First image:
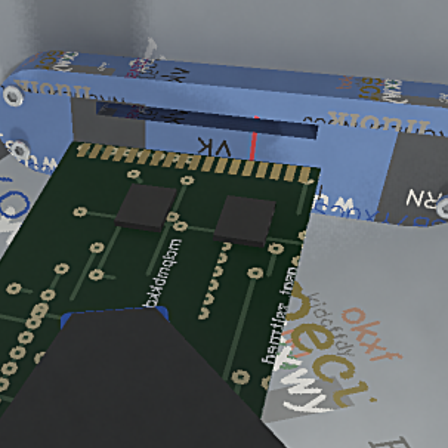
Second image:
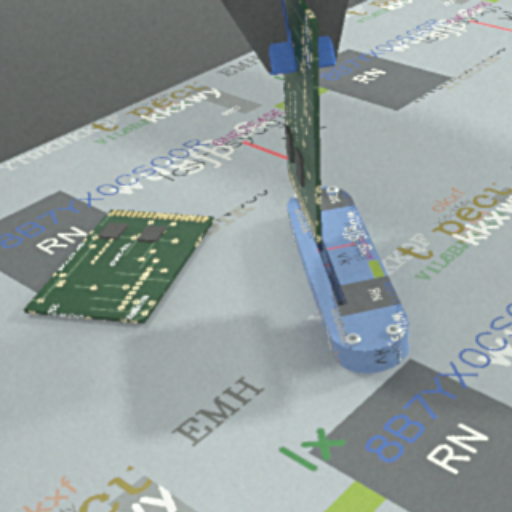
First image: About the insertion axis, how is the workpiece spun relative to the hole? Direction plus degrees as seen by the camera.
CCW 1.7°
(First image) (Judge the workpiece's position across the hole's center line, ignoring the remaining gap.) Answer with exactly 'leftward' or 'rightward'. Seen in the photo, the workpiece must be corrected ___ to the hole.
leftward
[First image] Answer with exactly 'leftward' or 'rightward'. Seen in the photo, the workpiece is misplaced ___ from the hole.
rightward
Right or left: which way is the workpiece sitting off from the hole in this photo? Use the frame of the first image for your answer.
right
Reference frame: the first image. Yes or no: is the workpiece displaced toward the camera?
Yes
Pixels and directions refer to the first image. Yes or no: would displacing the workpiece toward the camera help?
No
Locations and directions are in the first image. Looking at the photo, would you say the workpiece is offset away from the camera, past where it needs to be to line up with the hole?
No
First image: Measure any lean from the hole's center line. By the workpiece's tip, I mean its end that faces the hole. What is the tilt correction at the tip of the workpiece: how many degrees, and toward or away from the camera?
6.4° away from the camera
